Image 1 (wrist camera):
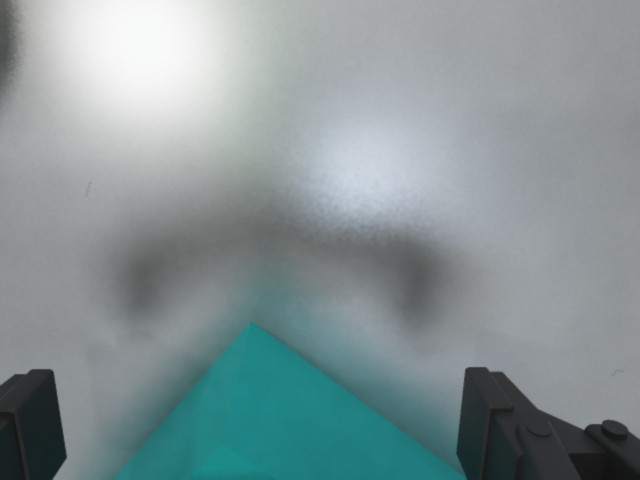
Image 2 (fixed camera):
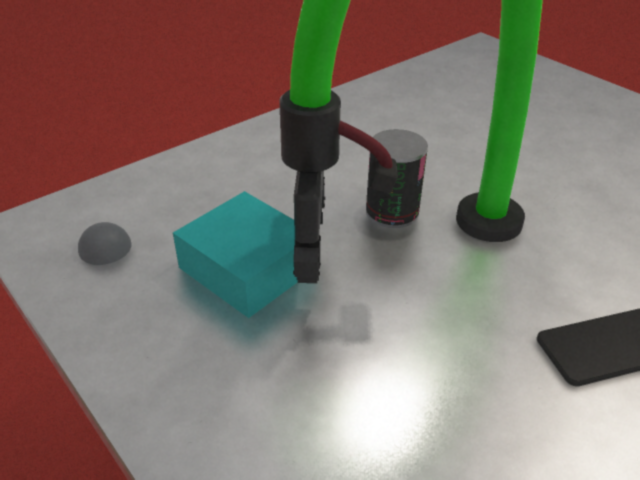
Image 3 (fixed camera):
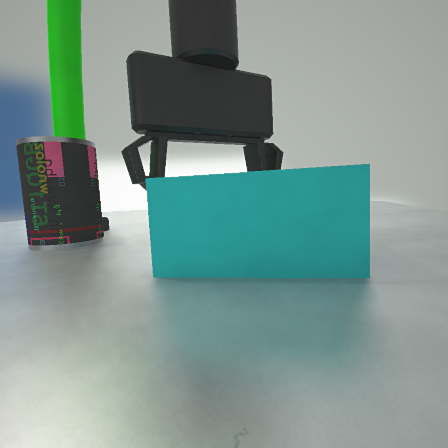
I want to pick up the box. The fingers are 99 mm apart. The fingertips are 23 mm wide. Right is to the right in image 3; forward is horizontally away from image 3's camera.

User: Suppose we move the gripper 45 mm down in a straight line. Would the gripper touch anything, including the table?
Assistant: Yes.
